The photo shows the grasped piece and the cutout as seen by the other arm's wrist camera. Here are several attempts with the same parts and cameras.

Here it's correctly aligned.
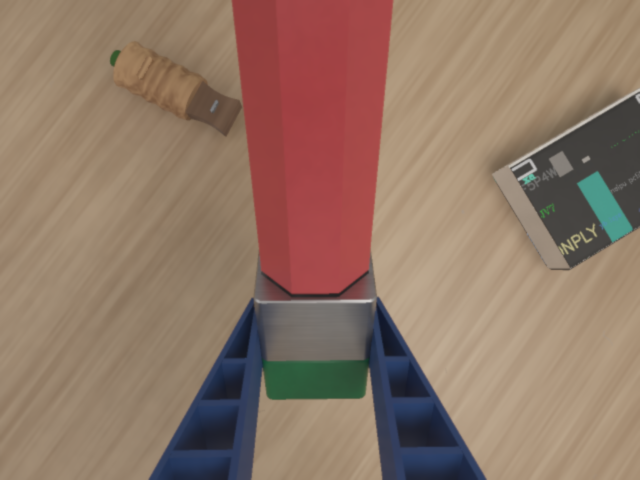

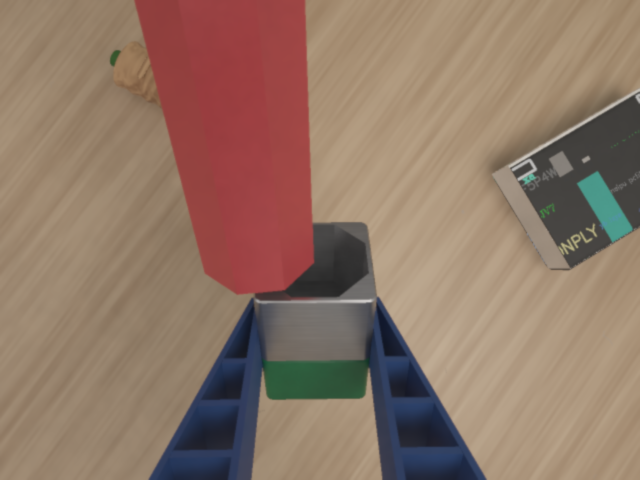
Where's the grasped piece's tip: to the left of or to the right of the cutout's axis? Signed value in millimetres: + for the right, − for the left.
-15.0
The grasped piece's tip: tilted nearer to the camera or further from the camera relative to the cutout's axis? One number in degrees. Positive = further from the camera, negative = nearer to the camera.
2
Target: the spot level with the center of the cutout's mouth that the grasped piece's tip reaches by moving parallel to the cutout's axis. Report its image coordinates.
(259, 260)

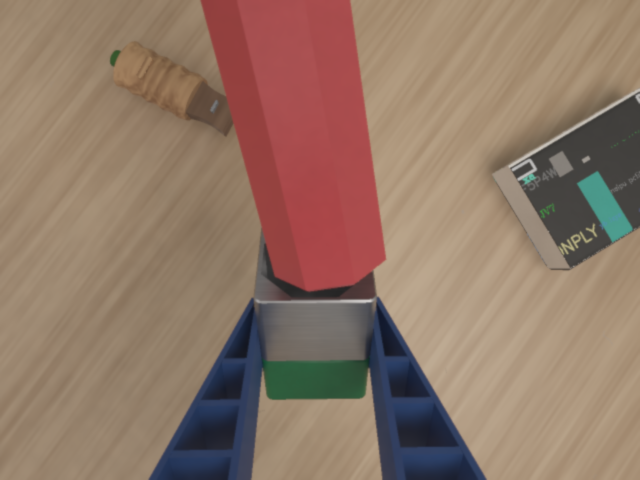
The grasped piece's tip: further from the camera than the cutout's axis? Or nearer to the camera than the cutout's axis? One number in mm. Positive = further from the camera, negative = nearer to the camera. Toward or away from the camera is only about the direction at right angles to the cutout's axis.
-4.7
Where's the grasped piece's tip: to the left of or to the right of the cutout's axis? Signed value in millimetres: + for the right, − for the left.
4.2
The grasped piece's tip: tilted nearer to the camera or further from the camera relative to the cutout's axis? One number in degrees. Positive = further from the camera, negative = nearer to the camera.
-13
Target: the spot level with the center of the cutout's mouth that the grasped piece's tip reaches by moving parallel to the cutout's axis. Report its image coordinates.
(330, 270)

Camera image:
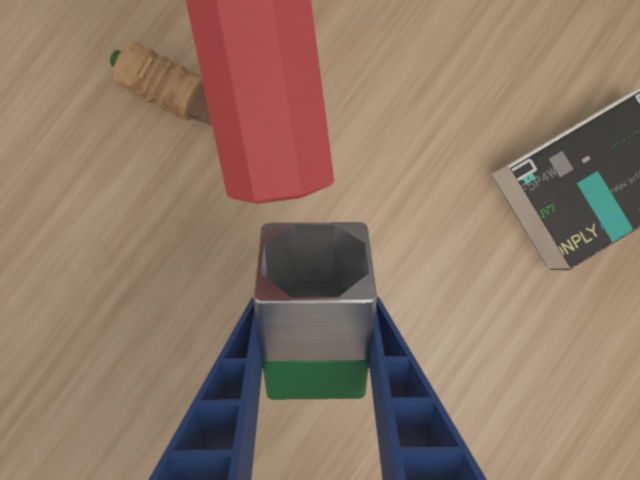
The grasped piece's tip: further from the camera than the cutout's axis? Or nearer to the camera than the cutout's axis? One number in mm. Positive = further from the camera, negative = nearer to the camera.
12.3
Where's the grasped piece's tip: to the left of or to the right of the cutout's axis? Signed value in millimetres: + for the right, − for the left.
-8.1
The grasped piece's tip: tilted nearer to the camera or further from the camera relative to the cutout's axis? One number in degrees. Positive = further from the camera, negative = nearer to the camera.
-21
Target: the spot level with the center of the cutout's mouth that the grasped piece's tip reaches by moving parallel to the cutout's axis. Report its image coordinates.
(285, 230)
